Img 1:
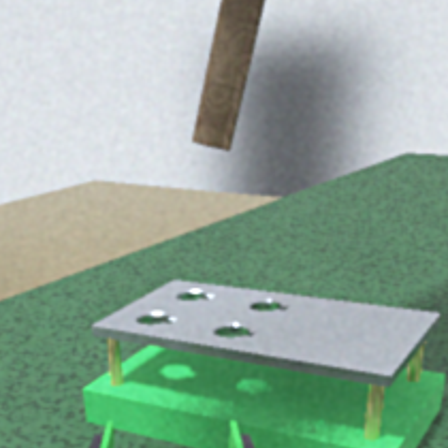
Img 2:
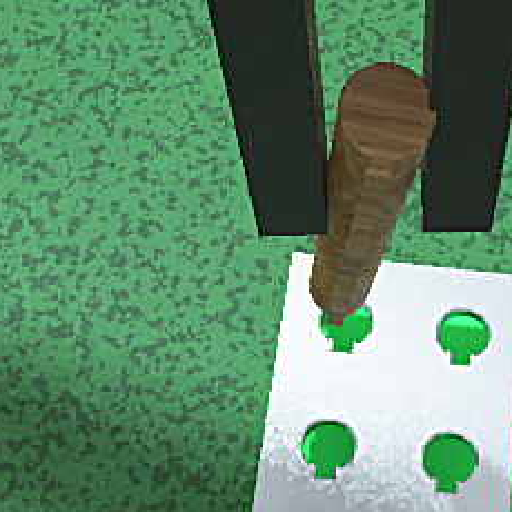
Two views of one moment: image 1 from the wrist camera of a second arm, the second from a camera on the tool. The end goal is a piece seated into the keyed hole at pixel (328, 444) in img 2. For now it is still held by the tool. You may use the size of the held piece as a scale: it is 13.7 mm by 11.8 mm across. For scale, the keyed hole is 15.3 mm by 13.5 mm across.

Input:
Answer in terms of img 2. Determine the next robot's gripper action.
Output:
Swing the piece's top 5 degrees left and 14 degrees to the far side, pivoting on its tip. Move the piece 7.0 mm left and 9.0 mm to the near side. Then slide it straight in.
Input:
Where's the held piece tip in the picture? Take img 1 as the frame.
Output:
(208, 145)
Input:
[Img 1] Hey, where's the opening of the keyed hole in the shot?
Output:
(231, 330)
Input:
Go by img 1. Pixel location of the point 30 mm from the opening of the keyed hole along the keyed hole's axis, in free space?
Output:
(231, 248)
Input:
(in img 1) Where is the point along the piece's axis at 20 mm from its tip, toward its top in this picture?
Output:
(222, 78)
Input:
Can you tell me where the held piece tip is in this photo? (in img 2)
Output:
(339, 287)
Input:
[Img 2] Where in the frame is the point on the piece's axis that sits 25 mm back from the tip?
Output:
(349, 247)
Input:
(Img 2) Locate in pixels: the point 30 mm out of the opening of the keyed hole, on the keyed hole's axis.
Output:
(320, 398)
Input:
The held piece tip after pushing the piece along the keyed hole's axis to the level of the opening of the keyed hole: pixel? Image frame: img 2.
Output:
(351, 407)
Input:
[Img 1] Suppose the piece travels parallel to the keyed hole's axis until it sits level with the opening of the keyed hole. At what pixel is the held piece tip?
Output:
(212, 322)
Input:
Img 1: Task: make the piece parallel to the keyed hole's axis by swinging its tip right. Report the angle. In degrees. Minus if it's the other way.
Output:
15
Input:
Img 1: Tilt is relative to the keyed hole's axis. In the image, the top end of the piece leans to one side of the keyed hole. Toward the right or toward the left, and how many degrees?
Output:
Toward the right, 15°
